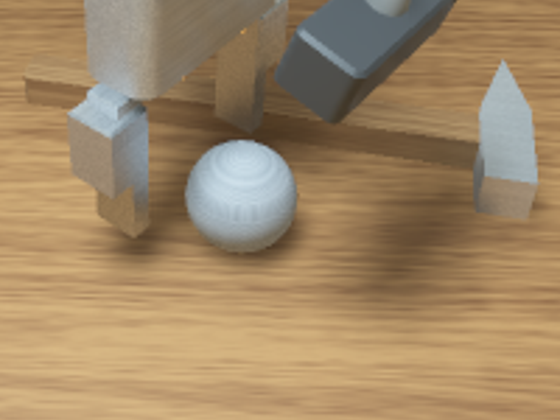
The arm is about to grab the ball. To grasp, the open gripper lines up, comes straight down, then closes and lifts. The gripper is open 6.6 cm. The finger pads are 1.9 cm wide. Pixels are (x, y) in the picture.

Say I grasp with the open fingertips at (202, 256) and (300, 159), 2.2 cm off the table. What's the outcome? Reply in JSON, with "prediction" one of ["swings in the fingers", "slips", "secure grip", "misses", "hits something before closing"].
{"prediction": "secure grip"}
